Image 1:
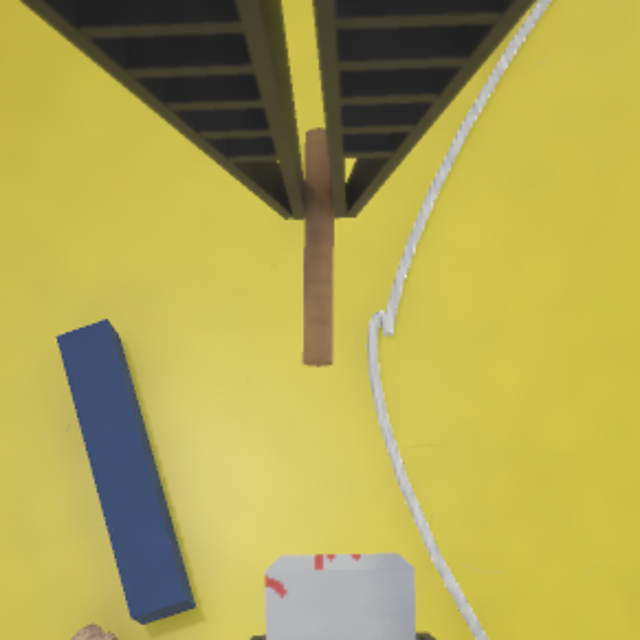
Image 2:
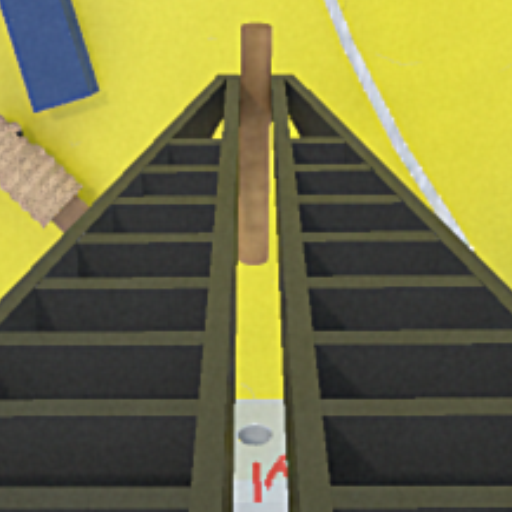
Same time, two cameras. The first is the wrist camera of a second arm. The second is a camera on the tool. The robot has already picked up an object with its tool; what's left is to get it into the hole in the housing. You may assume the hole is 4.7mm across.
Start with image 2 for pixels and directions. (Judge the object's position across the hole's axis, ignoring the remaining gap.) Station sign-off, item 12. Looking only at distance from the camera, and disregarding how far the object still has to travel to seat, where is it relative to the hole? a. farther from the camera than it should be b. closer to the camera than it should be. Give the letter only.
a

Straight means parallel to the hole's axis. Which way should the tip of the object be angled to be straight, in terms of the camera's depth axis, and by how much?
Away from the camera, 2.8°

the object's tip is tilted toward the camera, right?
yes
